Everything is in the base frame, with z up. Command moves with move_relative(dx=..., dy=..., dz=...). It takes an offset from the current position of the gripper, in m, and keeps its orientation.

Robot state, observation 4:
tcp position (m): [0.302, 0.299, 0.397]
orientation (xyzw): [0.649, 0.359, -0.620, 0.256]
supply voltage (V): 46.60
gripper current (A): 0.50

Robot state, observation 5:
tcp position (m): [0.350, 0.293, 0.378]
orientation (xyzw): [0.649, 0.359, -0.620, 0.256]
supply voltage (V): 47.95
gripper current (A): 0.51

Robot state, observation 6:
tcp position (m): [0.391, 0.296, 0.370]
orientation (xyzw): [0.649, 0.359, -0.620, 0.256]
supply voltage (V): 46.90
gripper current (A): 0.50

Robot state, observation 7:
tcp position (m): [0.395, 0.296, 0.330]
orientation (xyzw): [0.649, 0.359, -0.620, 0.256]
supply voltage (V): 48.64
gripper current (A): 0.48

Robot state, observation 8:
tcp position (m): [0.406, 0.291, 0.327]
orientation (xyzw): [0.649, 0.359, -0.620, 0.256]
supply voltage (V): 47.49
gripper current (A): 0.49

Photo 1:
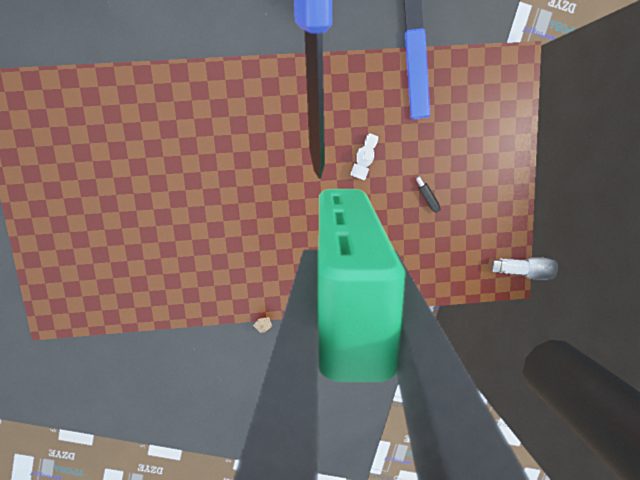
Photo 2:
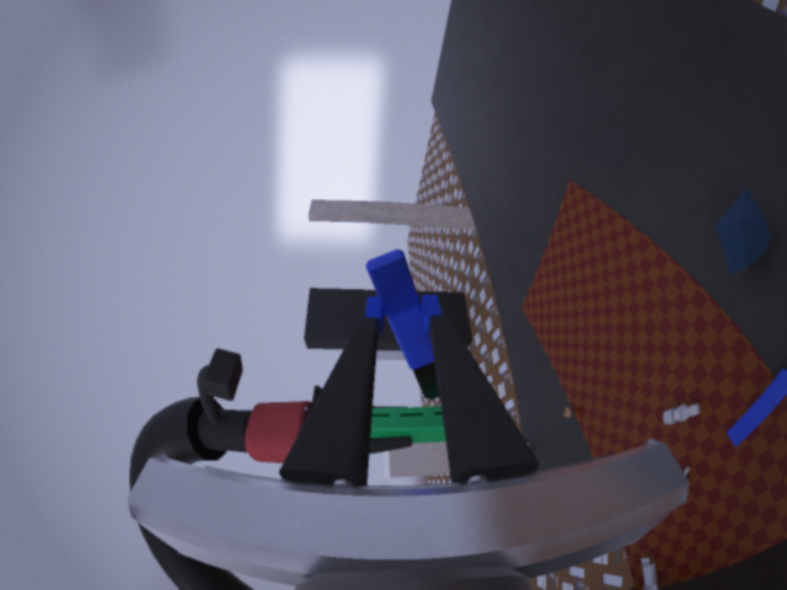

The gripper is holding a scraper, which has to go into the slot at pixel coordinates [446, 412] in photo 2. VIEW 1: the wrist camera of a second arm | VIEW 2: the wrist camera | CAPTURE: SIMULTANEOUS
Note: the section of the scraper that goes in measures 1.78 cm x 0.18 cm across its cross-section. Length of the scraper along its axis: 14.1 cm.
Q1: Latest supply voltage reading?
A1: 47.49 V
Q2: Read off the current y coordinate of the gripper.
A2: 0.291
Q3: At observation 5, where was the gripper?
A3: [0.350, 0.293, 0.378]
